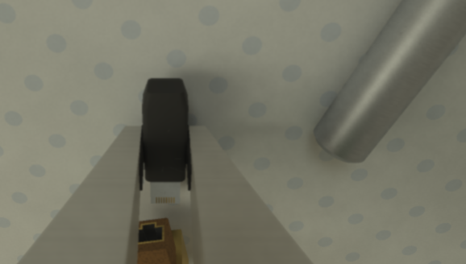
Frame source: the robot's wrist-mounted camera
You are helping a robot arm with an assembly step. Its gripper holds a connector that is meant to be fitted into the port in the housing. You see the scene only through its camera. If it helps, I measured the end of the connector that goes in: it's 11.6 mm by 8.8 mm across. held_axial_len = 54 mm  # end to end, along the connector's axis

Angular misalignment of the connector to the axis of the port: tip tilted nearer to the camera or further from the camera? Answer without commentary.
further
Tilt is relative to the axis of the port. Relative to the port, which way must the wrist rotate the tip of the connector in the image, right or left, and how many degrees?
Right, 9 degrees
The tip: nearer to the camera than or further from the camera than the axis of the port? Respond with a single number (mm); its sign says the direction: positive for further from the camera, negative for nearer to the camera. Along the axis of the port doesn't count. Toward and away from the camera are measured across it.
+7.6
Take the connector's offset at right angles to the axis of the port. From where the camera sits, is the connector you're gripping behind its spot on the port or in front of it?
Behind
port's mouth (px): (147, 234)
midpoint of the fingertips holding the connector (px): (165, 135)
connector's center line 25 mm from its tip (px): (165, 152)
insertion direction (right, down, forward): [0.19, 0.83, 0.52]
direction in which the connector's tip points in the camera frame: [0.00, 0.80, 0.60]
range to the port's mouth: 17.0 cm
